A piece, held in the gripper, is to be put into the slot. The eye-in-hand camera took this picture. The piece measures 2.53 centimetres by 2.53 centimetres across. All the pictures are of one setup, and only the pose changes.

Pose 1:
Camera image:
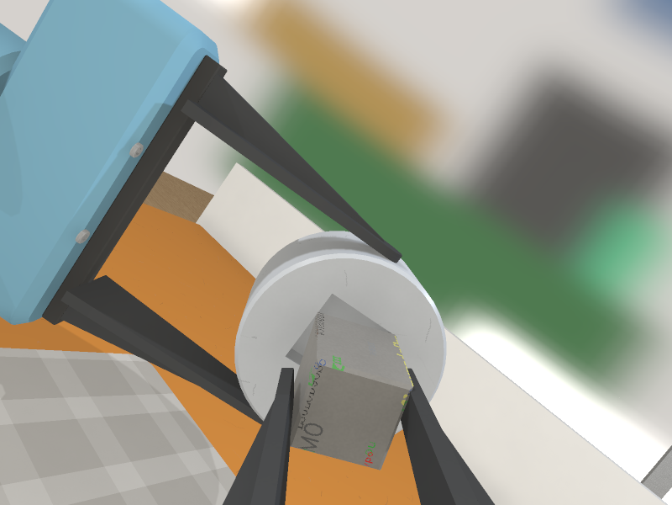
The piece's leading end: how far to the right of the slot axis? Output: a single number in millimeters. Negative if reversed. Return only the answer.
0.2
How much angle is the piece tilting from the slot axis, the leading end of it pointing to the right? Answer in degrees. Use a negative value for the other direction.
1.7
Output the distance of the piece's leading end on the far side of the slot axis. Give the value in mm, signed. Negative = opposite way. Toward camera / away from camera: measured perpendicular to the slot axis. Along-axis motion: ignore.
0.4
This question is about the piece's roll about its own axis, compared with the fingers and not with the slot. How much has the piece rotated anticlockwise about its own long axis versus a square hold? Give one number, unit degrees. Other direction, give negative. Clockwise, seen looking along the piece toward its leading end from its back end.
-16.7
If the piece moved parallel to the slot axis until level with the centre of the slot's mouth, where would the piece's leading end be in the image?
(342, 347)

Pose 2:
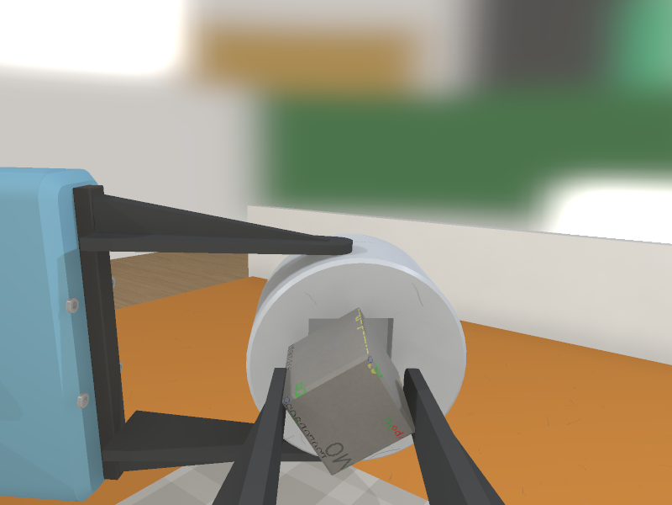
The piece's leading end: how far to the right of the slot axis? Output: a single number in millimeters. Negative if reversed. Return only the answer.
-2.0
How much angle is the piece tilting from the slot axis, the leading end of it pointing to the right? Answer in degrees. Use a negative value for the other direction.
2.0
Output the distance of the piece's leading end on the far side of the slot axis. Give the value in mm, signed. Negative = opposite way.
-0.7
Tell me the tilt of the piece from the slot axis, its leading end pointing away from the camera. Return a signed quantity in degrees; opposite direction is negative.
0.5
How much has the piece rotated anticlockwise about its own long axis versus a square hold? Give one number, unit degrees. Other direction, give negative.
31.5
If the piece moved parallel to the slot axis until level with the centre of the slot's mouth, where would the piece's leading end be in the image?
(343, 356)

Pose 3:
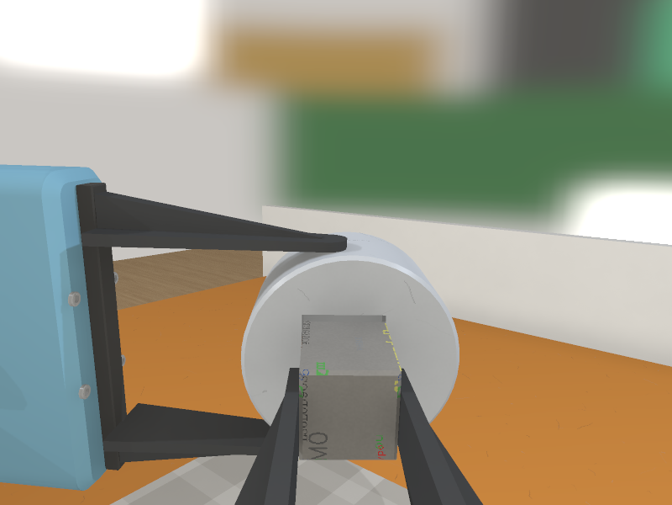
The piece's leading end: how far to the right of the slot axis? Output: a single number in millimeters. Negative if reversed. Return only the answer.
0.0
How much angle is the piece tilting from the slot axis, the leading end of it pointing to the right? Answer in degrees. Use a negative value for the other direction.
0.0
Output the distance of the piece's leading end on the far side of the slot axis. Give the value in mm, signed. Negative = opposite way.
0.0
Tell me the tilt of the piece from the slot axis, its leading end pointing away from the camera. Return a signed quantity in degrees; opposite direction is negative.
0.0
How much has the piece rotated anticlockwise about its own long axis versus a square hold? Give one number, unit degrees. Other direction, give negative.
0.0
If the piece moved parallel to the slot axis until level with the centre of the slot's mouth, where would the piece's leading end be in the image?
(343, 354)

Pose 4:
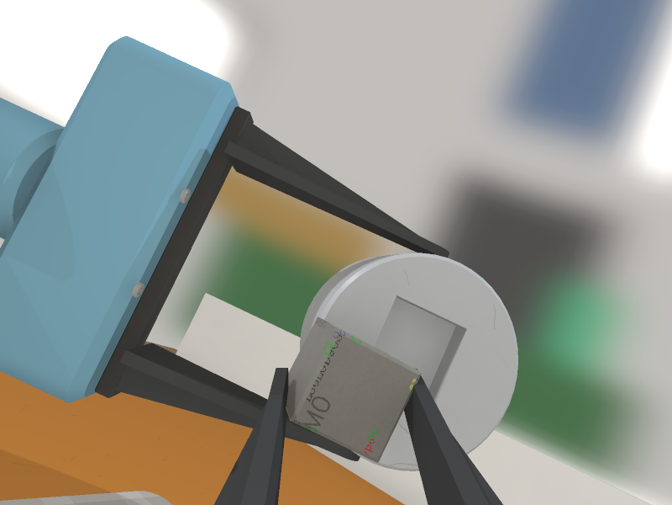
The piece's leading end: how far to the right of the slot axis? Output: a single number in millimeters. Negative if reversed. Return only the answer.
-27.4
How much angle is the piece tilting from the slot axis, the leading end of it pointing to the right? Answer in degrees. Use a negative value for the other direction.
-1.6
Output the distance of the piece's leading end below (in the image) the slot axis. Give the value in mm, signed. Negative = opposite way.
5.7
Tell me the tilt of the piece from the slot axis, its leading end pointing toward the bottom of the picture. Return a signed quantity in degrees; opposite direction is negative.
0.2
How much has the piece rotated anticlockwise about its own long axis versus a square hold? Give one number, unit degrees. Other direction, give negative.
-27.4
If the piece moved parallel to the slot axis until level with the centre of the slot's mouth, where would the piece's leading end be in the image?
(333, 369)

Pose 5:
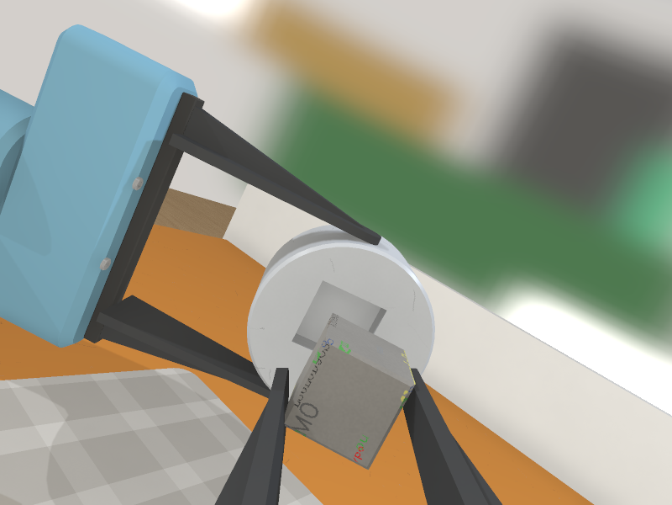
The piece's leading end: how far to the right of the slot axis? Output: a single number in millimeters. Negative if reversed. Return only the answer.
2.2
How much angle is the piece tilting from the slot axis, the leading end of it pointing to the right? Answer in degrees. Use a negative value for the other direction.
3.5
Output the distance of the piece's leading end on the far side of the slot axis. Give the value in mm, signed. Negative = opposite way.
1.5
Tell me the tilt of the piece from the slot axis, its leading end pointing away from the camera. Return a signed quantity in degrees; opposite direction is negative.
10.4
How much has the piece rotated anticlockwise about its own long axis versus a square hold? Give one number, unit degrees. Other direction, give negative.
-26.5
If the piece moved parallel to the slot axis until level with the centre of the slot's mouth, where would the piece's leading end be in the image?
(345, 329)

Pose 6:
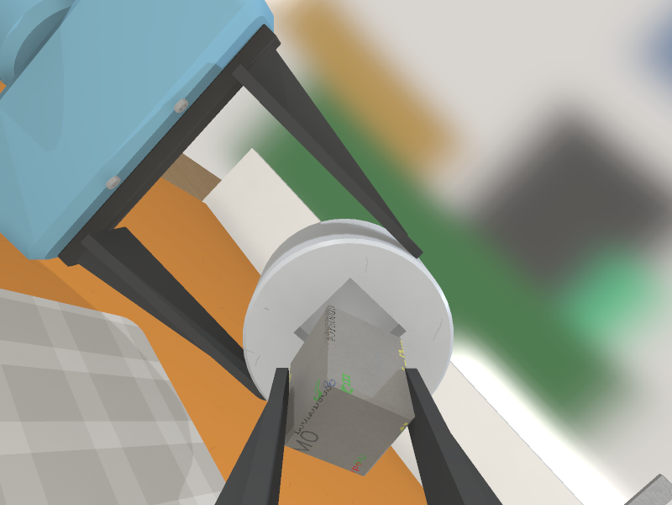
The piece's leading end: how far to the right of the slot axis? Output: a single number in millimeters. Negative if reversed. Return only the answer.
-2.4
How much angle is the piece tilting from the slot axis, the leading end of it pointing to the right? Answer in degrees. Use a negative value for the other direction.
3.3
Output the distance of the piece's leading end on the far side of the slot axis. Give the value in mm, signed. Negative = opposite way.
1.1
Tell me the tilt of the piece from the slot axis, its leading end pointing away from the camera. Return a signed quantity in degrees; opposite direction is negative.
-13.0
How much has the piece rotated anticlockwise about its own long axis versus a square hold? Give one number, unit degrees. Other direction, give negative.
-27.6
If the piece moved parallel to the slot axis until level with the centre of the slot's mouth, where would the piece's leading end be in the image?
(343, 335)

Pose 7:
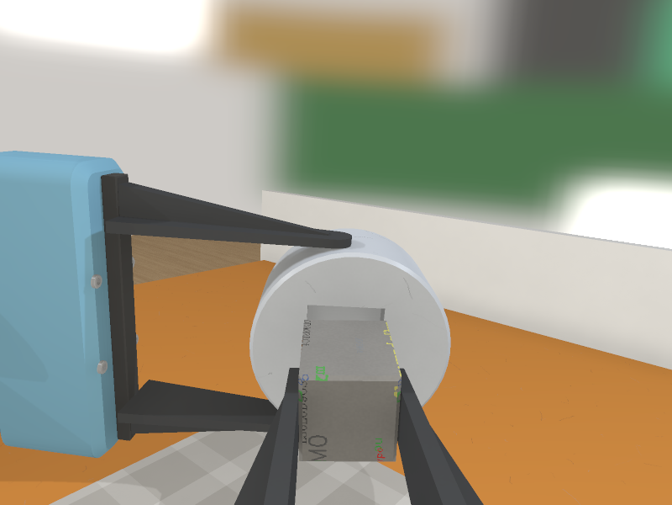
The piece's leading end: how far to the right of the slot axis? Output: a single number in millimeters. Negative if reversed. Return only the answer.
-0.3
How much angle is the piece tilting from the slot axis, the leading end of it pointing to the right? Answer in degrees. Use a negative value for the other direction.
0.6
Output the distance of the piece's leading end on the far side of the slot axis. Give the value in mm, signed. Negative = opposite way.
-3.5
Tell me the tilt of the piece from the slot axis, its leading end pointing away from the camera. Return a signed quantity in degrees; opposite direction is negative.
-1.4
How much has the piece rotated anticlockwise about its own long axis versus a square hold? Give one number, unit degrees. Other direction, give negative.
0.0
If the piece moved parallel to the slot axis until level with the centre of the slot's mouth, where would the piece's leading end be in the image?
(342, 333)
